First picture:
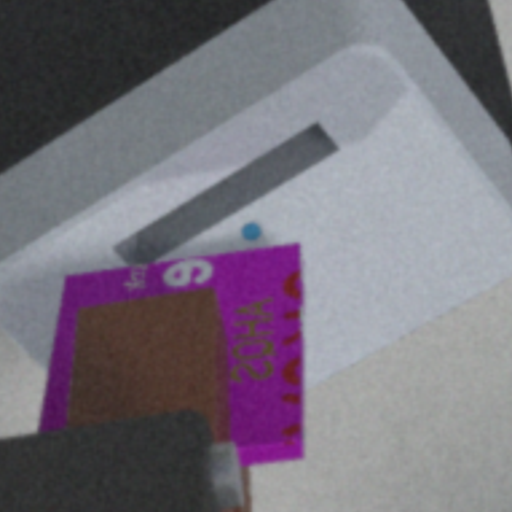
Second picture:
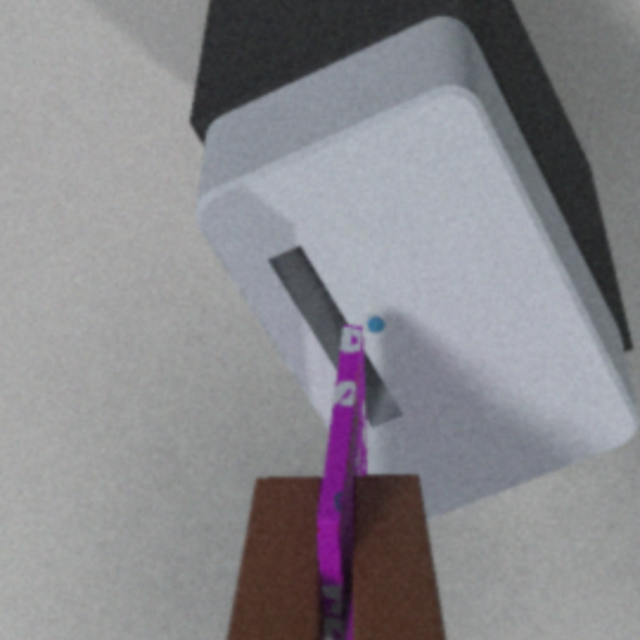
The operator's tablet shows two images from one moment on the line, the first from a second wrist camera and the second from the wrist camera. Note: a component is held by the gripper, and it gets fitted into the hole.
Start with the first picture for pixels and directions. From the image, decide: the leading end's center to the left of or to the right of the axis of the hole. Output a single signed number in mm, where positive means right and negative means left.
-4
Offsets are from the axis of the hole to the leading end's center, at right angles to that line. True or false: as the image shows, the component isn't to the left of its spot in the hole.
False
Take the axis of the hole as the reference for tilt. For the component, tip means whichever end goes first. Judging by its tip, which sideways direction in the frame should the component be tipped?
Left
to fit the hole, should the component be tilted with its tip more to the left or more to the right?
left
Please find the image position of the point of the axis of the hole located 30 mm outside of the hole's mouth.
[230, 390]
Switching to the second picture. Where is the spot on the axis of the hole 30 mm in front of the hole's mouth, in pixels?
[336, 506]
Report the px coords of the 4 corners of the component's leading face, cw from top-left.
[343, 324], [363, 324], [368, 491], [350, 491]
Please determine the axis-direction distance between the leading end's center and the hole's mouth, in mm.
8 mm
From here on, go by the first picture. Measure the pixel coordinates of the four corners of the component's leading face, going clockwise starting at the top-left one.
[65, 274], [300, 241], [303, 258], [70, 291]
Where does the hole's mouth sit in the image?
[223, 199]
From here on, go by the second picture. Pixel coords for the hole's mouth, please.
[337, 339]
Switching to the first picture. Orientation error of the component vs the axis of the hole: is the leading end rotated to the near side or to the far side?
Far side
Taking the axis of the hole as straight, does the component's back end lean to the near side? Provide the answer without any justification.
Yes
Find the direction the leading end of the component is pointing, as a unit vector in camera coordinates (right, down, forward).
[0.03, -0.53, 0.84]
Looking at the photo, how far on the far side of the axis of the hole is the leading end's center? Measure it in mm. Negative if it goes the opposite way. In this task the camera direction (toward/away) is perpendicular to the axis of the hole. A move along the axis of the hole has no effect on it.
3
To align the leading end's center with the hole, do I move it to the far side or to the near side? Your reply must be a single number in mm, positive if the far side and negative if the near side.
-3
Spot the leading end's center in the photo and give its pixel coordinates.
[184, 266]
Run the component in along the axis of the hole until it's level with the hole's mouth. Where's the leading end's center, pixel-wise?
[183, 222]
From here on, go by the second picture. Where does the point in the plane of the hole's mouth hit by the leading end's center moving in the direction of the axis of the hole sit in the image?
[356, 372]
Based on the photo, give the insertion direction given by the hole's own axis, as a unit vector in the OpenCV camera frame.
[-0.02, -0.59, 0.81]
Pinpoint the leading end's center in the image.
[356, 411]
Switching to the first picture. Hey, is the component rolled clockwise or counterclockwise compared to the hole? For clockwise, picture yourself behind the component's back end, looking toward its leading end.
Clockwise
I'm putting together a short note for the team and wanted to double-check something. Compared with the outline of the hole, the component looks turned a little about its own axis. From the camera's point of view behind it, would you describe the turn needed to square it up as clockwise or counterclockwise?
Counterclockwise
